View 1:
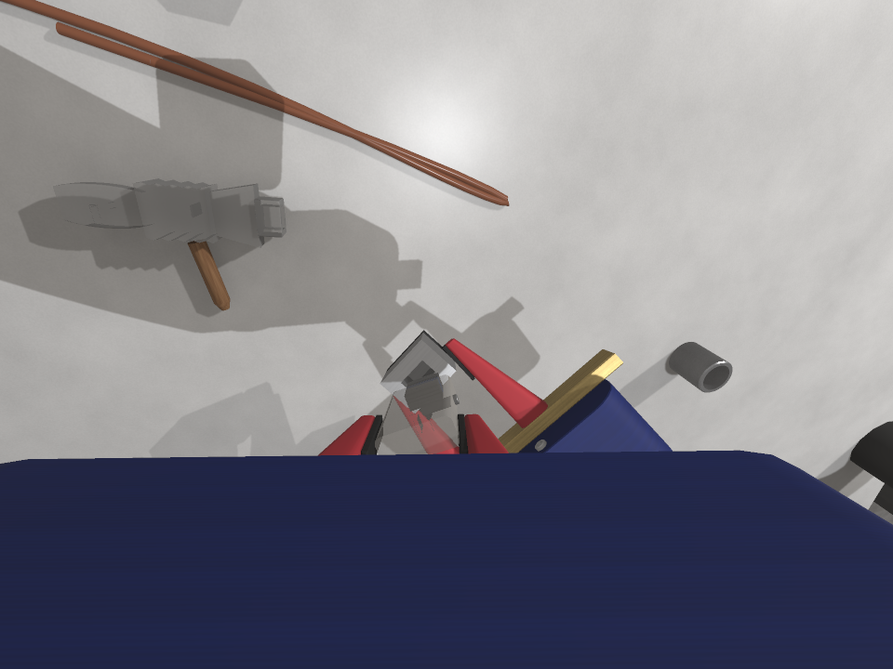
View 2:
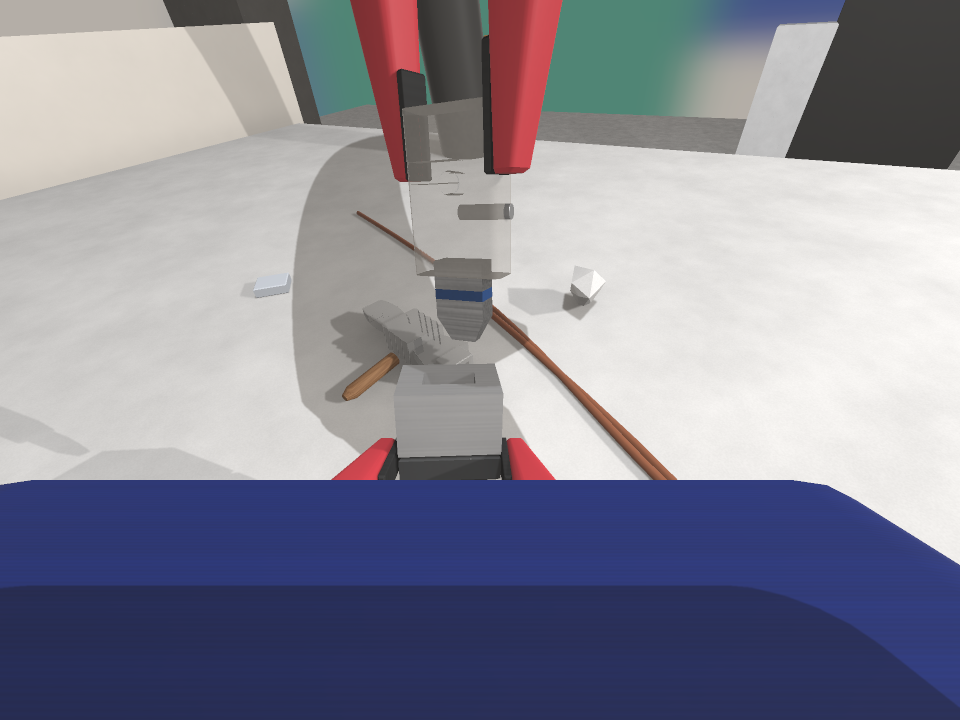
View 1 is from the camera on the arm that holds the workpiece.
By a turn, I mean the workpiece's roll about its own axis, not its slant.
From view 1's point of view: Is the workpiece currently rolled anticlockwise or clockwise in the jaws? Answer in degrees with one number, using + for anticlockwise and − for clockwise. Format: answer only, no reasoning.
19.0
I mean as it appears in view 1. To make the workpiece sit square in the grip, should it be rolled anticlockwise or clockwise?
Clockwise
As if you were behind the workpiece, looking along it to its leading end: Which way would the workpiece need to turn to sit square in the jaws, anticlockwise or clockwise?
Clockwise
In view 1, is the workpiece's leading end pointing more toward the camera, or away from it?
Away
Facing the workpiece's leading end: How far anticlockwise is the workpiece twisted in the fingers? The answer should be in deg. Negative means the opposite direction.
-19.0
